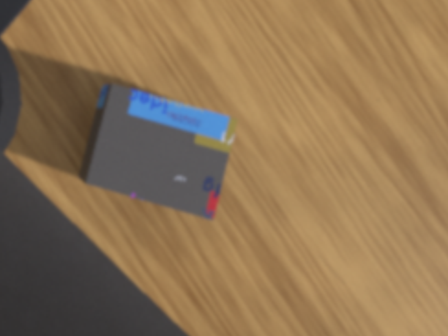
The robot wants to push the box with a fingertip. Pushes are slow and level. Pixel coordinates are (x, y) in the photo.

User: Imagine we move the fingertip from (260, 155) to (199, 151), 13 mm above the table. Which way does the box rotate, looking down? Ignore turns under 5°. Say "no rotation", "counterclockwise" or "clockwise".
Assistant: no rotation
